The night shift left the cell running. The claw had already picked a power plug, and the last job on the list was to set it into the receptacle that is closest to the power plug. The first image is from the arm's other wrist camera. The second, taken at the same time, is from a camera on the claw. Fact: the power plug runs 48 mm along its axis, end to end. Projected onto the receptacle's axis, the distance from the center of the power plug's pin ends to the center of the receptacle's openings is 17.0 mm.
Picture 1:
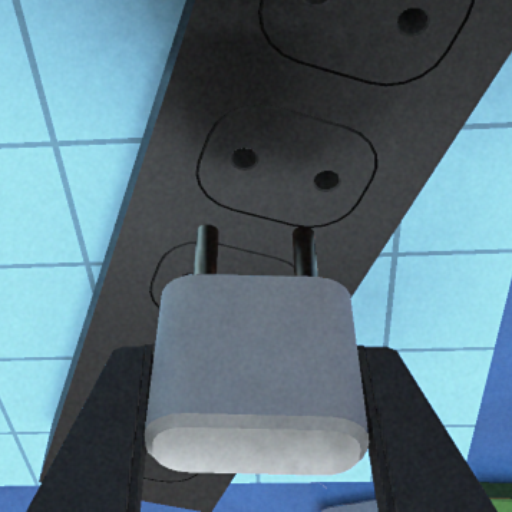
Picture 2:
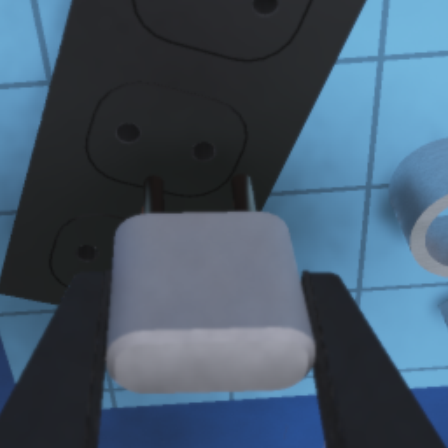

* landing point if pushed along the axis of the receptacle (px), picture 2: [193, 136]
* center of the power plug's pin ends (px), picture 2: [197, 180]
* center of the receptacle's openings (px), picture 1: [286, 170]
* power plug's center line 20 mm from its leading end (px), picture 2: [202, 246]
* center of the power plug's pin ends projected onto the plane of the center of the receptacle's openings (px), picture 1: [255, 176]
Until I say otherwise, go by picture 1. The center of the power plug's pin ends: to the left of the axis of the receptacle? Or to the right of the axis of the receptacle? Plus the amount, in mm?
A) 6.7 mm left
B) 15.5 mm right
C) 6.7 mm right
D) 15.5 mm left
A
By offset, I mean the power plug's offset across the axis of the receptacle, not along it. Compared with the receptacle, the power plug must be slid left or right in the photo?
Right
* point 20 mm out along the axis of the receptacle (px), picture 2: [167, 196]
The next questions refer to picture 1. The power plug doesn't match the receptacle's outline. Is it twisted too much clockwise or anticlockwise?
anticlockwise
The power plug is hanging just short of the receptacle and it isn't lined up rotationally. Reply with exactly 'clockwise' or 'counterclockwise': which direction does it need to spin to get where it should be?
clockwise
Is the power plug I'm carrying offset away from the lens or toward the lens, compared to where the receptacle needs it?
It's offset away from the lens.
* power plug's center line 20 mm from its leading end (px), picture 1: [255, 309]
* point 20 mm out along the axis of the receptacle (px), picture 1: [289, 235]
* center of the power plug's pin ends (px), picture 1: [255, 231]
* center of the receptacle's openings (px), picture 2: [166, 142]
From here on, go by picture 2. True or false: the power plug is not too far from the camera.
True
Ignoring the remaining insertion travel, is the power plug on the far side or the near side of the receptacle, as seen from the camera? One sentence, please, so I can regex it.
It is on the near side.
